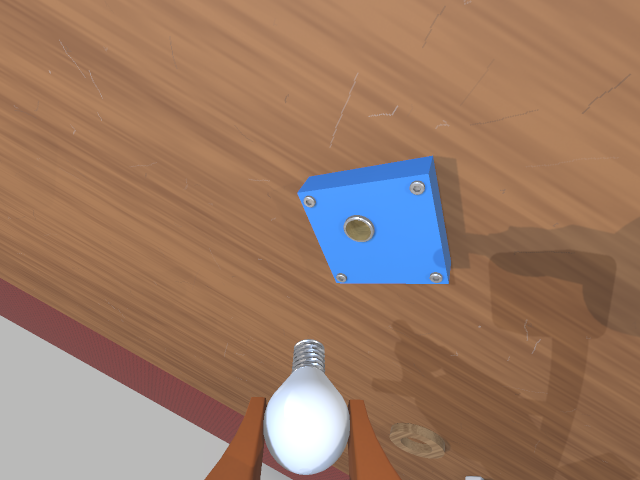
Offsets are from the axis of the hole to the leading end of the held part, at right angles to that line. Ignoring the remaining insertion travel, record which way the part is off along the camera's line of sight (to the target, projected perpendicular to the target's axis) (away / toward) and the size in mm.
Away, 4.4 mm

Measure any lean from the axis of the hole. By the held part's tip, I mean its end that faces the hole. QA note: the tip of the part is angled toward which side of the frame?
Left

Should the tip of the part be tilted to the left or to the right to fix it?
The tip should be tilted to the right.

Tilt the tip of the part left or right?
Right

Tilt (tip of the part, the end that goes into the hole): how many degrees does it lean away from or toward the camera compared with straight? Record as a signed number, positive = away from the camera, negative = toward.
11°

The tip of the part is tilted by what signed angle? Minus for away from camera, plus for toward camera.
-11°
